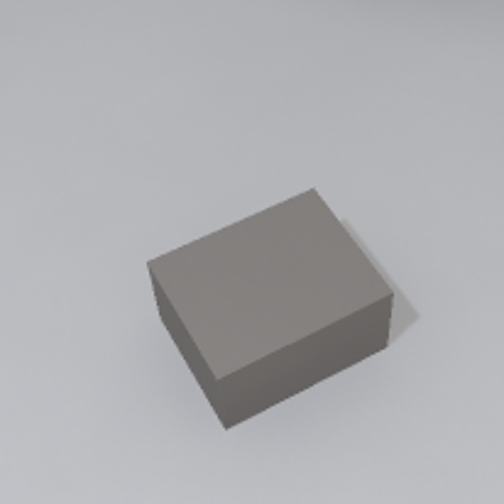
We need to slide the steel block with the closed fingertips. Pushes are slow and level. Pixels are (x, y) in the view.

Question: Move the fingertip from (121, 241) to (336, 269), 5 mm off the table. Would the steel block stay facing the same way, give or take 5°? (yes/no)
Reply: no
